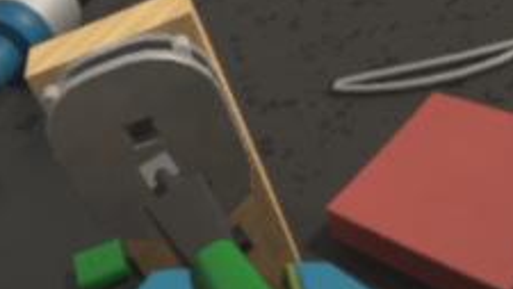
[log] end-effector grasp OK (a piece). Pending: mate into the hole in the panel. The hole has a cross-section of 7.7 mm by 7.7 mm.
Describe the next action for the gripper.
Swing the piece's back end 12° to the left and 13° further from the camera, pivoting on its tip. Twist it 4° clockwise, as seen from its back end. Move the piece 3 mm to the left and 2 mm further from the camera. Then push it straight in.
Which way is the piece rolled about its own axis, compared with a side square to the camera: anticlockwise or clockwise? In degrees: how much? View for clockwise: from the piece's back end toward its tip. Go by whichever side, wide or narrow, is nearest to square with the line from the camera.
0°
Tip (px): (158, 170)
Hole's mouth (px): (142, 132)
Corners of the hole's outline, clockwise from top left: (122, 126), (150, 116), (161, 138), (134, 148)
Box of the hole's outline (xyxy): [122, 116, 161, 148]
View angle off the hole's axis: 35°
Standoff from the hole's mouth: 18 mm
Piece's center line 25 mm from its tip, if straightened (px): (166, 243)
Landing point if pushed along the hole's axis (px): (154, 126)
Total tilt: 17°
